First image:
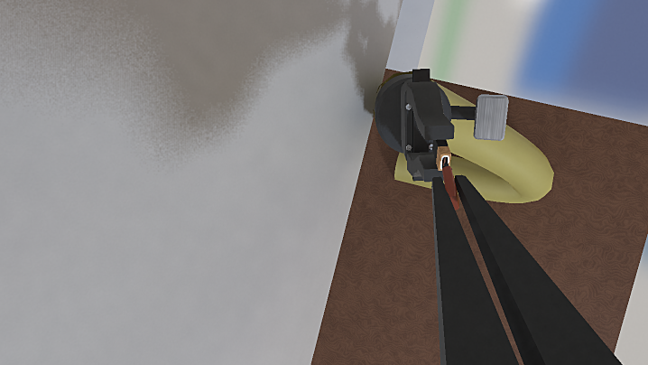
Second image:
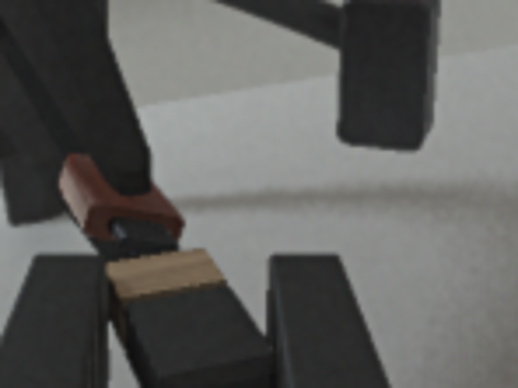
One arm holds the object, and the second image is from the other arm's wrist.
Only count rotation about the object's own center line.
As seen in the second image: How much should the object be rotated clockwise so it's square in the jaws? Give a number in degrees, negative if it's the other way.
-19
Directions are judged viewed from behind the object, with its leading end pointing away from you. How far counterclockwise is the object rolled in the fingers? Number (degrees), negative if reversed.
19
